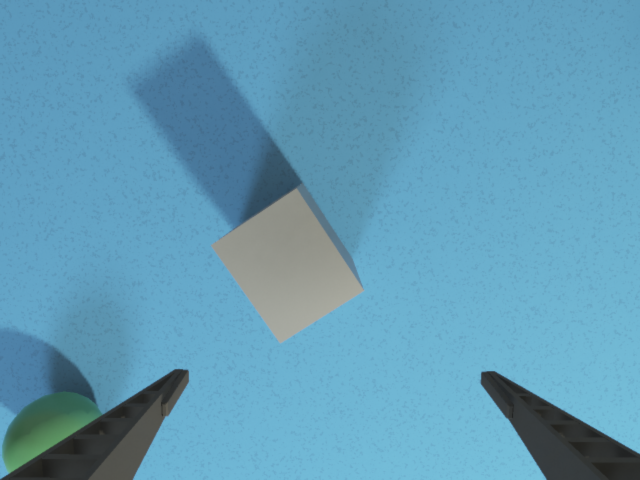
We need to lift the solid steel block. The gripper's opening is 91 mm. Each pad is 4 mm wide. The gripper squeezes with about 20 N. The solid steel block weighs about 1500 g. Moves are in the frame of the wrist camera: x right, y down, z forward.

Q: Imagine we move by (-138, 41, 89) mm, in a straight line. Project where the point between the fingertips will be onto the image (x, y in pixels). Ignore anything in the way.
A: (60, 402)

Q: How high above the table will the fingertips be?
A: 62 mm

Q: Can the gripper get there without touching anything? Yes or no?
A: Yes

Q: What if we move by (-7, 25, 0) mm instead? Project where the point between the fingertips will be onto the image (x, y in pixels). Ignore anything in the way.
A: (312, 455)

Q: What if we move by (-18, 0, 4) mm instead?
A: (278, 371)

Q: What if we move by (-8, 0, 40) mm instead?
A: (312, 345)
